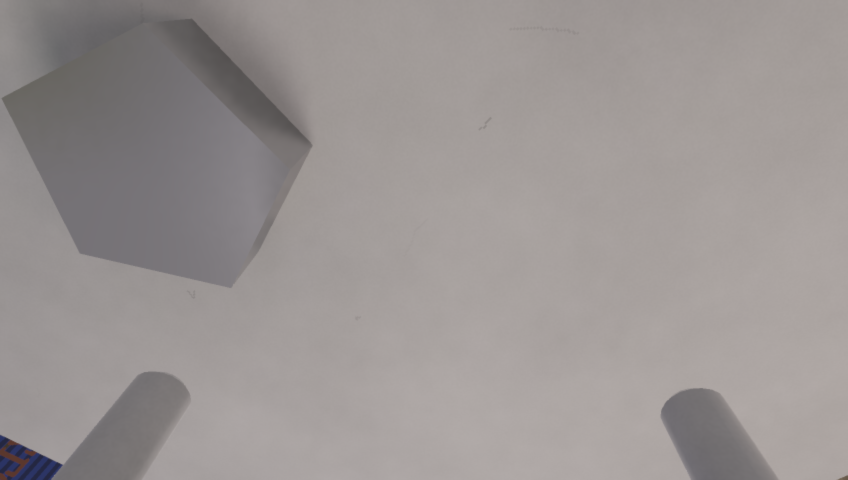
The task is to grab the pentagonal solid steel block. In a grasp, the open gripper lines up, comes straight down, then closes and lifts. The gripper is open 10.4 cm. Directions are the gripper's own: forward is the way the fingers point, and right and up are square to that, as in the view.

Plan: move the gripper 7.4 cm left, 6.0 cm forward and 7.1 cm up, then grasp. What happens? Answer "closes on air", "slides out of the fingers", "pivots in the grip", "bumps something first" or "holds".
slides out of the fingers

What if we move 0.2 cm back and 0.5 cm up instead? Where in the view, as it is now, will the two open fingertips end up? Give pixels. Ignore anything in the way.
(183, 379) and (667, 394)

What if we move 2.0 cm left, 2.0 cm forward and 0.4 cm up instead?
(154, 318) and (550, 328)

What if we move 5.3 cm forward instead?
(273, 267) and (592, 272)
